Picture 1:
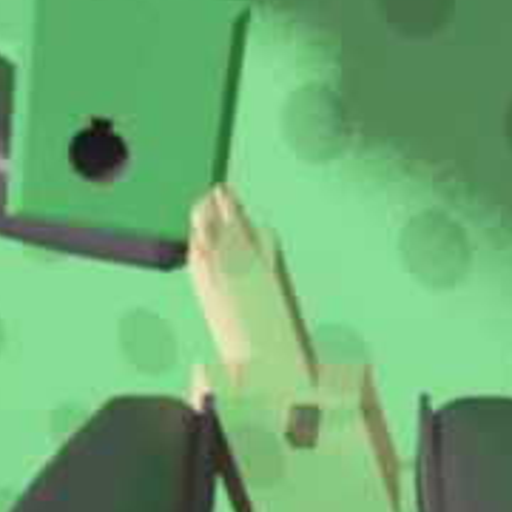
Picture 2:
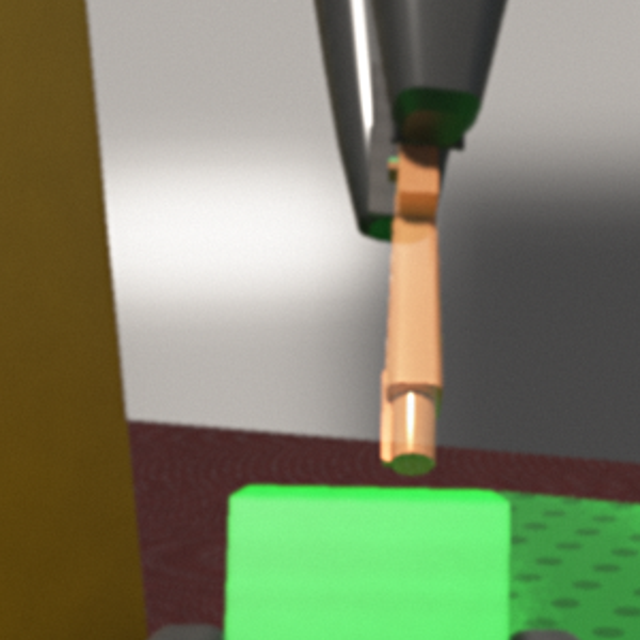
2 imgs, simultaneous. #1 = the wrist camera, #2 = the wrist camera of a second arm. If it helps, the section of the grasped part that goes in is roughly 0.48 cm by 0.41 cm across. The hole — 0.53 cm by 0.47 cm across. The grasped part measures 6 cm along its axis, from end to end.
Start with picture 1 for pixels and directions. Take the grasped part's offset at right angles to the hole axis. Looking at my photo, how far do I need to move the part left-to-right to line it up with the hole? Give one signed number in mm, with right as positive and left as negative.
-10 mm

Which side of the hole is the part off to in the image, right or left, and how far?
Right, 10 mm

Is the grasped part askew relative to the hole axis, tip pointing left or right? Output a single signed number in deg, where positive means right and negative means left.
-12.1

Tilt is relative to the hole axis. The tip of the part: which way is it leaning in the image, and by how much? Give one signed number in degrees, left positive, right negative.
12.1°
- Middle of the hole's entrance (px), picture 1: (99, 155)
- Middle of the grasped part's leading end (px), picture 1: (219, 213)
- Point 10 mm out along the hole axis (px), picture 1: (86, 209)
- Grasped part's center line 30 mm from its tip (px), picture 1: (295, 426)
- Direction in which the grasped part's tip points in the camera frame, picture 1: [-0.22, -0.61, 0.76]
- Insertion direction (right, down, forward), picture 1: [-0.01, -0.60, 0.80]
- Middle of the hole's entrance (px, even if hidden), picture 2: (412, 511)
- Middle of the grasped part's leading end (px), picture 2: (412, 464)
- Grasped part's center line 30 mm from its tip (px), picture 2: (415, 188)
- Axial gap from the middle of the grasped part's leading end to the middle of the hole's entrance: 7 mm
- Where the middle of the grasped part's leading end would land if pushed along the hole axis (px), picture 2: (410, 543)
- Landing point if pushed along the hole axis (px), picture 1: (223, 175)
